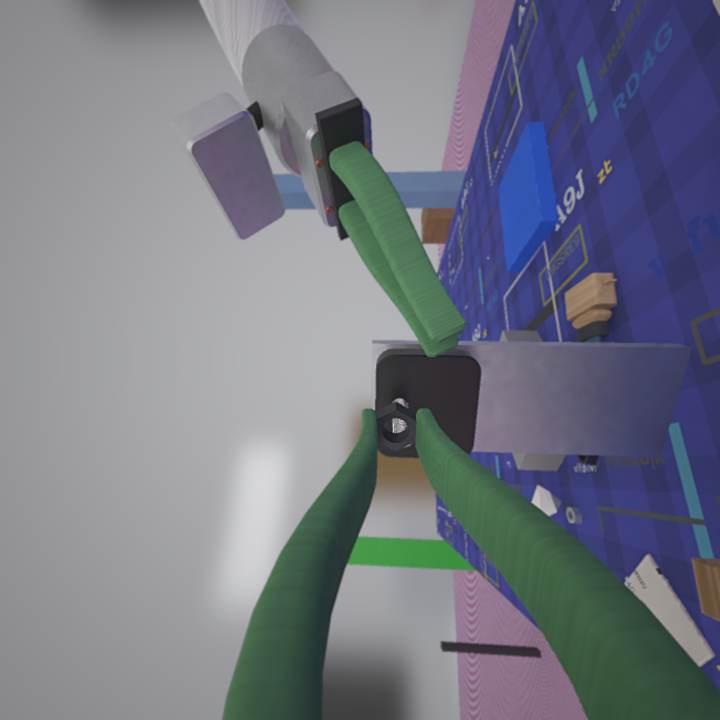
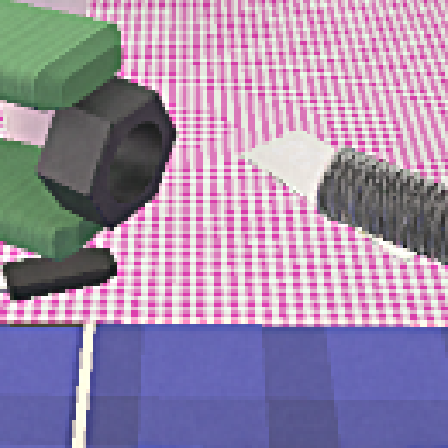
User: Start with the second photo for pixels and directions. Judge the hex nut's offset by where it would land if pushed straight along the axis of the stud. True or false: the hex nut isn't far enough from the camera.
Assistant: True
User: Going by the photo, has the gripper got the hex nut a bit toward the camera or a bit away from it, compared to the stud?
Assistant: A bit toward the camera, 17.8 mm.
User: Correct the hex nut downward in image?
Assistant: No
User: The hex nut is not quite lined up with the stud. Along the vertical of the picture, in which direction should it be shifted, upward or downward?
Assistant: Upward
